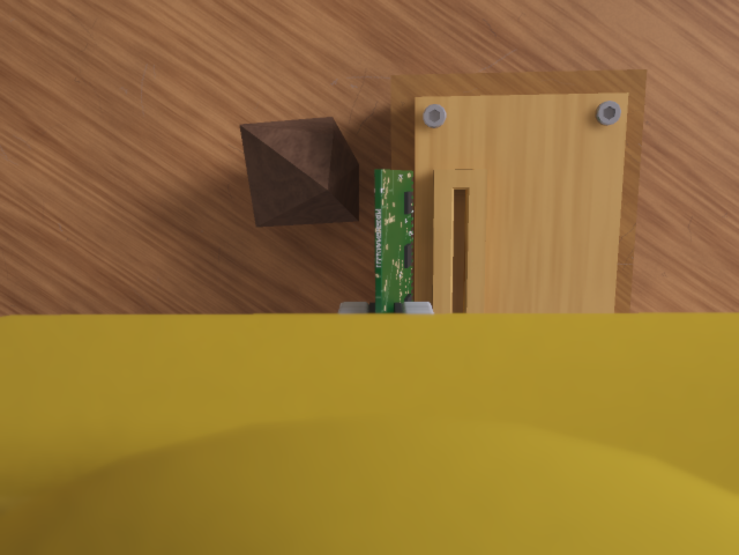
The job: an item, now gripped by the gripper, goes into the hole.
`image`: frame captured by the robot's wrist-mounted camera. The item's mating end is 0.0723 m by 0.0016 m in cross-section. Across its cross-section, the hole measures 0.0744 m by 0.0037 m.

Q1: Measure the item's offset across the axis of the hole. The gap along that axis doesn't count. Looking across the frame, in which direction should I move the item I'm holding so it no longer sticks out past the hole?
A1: To the right.
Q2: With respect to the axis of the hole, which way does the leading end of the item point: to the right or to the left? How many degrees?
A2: Right, 7°
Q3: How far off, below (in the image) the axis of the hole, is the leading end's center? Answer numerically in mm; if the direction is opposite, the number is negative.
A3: -6
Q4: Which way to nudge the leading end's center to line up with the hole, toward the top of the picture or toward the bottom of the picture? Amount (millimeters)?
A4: Down, 6 mm
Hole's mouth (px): [458, 316]
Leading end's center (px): [410, 296]
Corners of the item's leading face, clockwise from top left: [407, 176], [413, 176], [412, 408], [407, 408]
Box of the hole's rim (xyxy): [450, 189, 467, 433]
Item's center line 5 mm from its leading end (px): [407, 299]
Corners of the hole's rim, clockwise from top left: [454, 189], [467, 189], [462, 433], [450, 433]
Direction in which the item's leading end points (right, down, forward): [0.21, -0.17, 0.96]
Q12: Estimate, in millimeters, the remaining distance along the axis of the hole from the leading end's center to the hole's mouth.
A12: Can't tell exactly from nearly end-on: probably 0 to 9 mm. A look from the side would settle it.
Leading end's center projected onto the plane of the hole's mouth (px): [410, 294]
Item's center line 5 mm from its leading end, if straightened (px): [409, 299]
